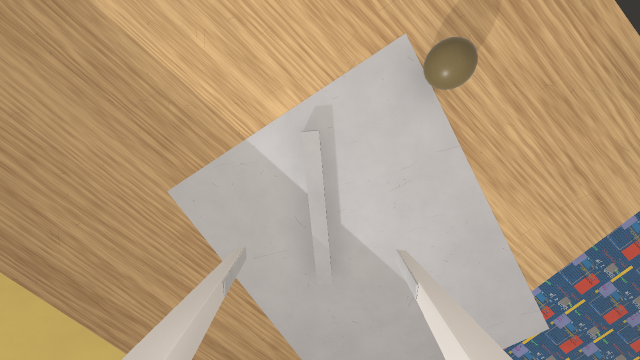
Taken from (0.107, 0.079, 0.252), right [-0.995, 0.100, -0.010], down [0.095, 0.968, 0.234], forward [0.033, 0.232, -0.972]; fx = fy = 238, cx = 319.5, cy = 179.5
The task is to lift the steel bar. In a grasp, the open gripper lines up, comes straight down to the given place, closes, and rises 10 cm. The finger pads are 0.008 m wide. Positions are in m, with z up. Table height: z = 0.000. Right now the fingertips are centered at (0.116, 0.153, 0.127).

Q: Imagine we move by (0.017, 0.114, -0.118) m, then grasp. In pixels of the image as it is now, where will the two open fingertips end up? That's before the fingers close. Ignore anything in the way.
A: (279, 287) and (353, 288)

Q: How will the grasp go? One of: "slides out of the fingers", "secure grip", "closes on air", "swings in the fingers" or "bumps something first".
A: closes on air

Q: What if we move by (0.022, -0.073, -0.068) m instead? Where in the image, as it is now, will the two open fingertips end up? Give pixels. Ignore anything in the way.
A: (229, 127) and (339, 128)

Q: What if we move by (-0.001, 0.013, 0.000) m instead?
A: (251, 271) and (397, 273)
